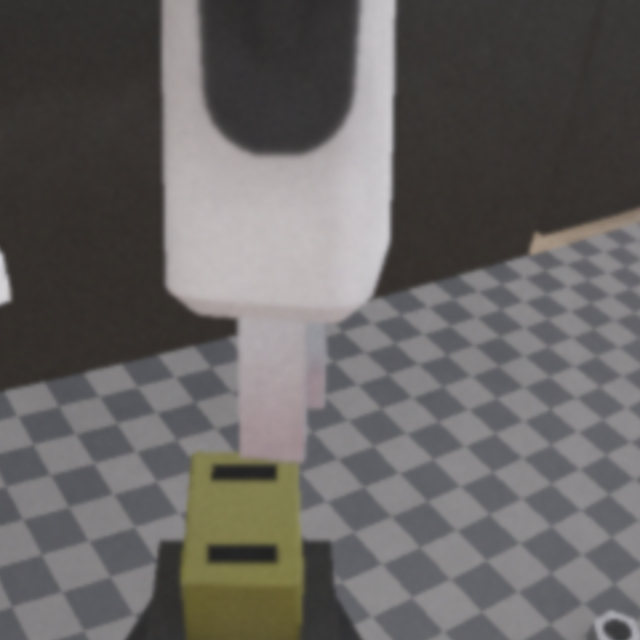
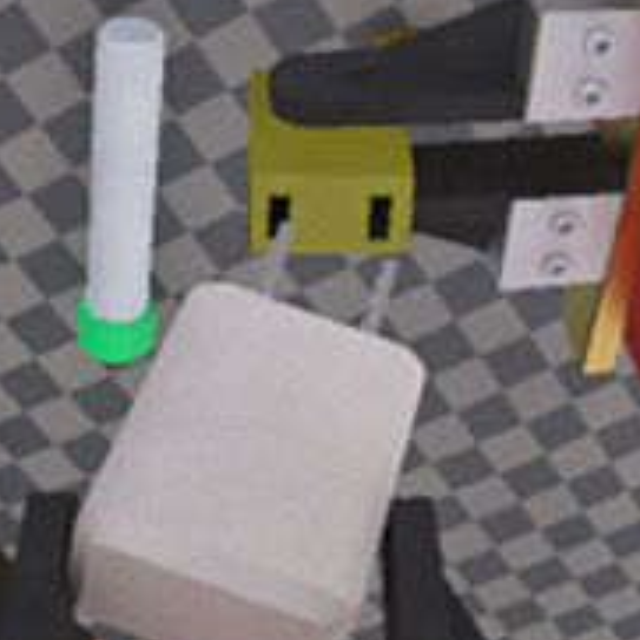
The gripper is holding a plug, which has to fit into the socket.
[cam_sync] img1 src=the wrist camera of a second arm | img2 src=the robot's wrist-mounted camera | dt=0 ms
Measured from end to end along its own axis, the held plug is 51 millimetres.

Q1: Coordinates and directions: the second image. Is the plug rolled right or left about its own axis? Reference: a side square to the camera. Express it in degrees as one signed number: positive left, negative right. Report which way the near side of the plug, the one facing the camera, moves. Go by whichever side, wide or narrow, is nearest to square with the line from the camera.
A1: 0

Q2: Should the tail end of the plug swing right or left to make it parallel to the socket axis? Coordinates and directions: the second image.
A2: right

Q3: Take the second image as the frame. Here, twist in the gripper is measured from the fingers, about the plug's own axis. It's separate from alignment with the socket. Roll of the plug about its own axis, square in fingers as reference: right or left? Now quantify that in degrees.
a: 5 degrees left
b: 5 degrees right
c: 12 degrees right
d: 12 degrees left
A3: c

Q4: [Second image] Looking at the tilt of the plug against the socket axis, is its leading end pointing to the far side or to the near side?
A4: far side

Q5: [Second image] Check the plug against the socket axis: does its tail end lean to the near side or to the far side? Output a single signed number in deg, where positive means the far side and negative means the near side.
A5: -2

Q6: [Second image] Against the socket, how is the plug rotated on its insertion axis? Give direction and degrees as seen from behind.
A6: Clockwise 12°

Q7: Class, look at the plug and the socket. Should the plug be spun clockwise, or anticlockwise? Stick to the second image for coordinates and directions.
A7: anticlockwise

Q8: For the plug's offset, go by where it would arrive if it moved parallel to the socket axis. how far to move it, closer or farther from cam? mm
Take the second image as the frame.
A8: farther, 4.5 mm
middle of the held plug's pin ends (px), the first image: [284, 431]
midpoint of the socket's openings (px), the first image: [243, 511]
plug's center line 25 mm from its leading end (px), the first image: [287, 198]
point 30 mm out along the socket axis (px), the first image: [239, 294]
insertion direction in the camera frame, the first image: [0.00, 0.90, 0.44]
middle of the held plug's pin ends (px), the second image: [334, 258]
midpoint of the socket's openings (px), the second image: [329, 217]
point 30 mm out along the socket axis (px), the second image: [339, 396]
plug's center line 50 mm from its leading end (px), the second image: [201, 609]
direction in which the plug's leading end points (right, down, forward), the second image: [0.28, -0.49, 0.83]
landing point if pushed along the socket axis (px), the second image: [330, 190]
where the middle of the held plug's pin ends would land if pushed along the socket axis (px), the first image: [283, 511]

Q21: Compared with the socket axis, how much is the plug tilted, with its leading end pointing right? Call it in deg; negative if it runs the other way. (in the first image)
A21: 0
